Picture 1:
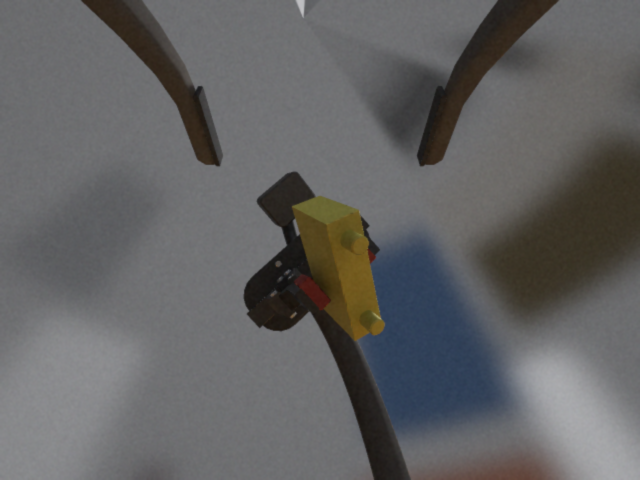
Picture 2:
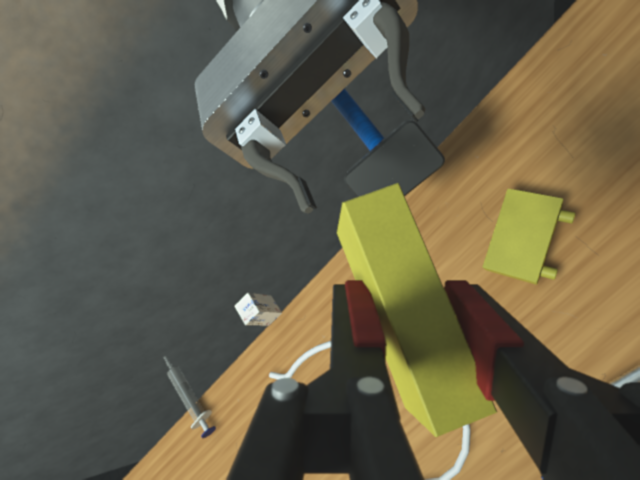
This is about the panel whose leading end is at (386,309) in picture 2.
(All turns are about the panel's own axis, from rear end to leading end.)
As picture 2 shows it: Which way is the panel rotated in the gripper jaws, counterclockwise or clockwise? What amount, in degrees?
20 deg counterclockwise

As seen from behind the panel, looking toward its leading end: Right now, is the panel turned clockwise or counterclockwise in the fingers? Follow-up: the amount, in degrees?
20 deg counterclockwise
